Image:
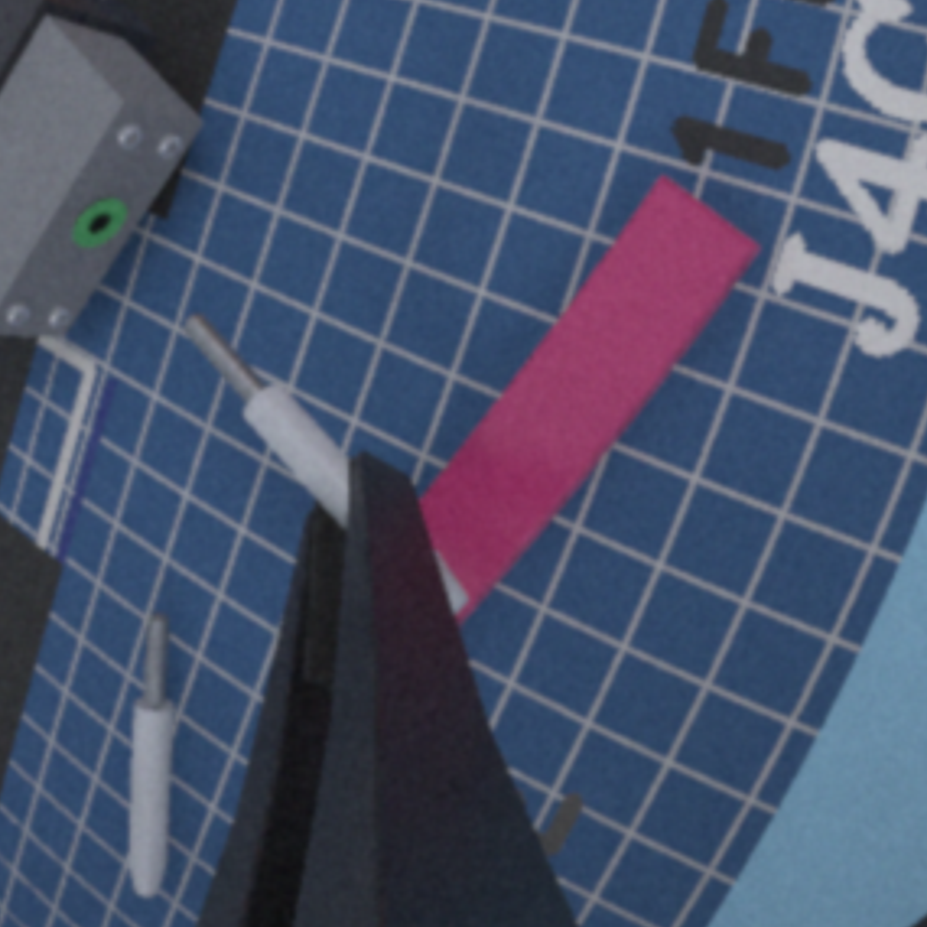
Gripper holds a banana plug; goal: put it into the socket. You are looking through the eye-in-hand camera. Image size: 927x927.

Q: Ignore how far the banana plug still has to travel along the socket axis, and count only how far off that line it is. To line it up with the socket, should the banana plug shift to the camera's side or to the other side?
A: the other side

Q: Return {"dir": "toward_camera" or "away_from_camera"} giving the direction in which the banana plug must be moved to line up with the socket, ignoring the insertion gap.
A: {"dir": "away_from_camera"}

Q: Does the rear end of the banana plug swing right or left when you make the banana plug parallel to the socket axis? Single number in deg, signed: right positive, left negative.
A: -0.8

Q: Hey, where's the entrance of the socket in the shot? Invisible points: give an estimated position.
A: (99, 223)

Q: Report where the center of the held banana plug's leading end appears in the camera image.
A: (192, 320)

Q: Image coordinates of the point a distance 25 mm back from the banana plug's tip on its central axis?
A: (293, 434)

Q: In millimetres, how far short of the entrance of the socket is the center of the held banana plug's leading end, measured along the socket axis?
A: 28 mm

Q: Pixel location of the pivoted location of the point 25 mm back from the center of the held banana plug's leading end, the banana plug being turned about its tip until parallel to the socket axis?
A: (290, 435)

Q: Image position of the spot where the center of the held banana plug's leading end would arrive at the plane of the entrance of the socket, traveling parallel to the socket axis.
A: (100, 208)
